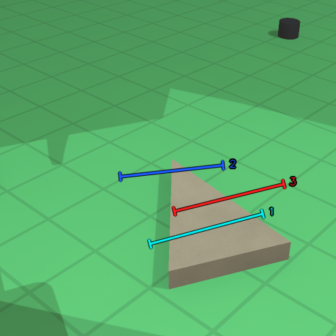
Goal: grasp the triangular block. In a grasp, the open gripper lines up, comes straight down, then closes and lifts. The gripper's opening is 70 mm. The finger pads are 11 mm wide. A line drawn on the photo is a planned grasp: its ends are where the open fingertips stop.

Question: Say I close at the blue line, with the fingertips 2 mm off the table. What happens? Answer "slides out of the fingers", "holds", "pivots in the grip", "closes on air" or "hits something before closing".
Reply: holds
